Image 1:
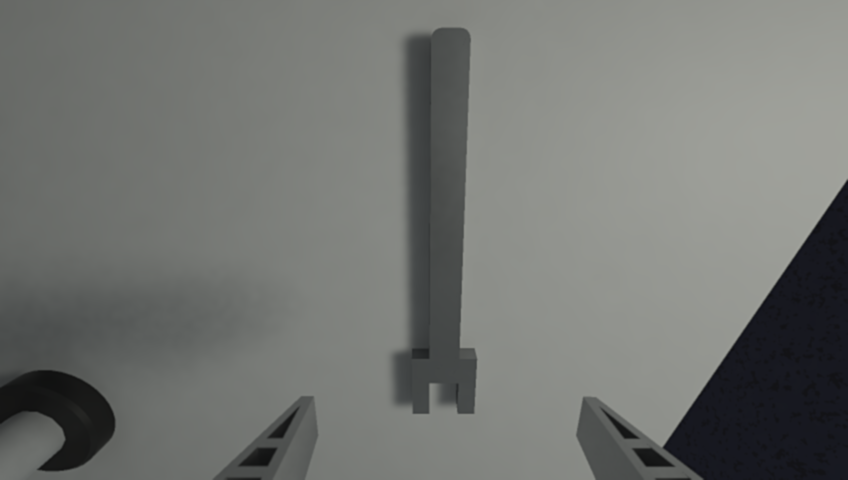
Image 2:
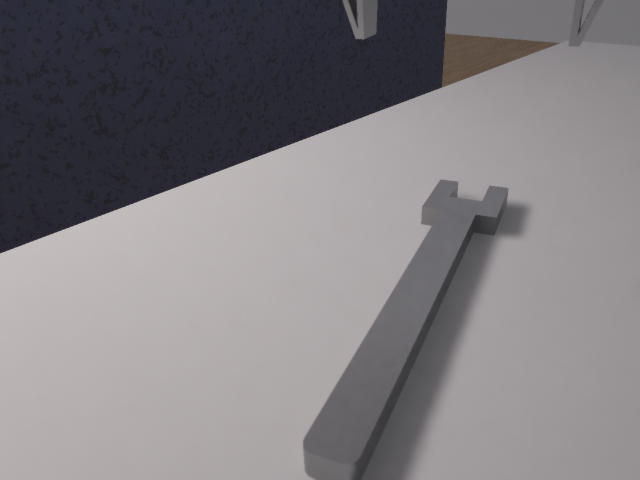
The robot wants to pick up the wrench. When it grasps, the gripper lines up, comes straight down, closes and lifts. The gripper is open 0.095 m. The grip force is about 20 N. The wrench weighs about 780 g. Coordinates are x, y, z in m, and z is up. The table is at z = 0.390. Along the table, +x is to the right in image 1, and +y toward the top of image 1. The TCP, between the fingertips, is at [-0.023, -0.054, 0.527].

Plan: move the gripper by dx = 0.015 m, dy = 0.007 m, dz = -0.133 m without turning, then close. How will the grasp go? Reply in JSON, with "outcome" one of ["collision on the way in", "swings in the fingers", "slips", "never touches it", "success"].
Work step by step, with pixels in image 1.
Open fingertips: [390, 263] and [519, 264]
Their height above the table: 0.005 m
Way in: clear.
The fingers overlap it by 0.009 m from their tips.
Width at the pads: 0.022 m
Once gripped, the pads press on it head-on.
Weight: about 780 g
Center of mass: [445, 268], 0.003 m horizontally from the middle of where it's gripped
The pads can hold that.
Answer: {"outcome": "success"}
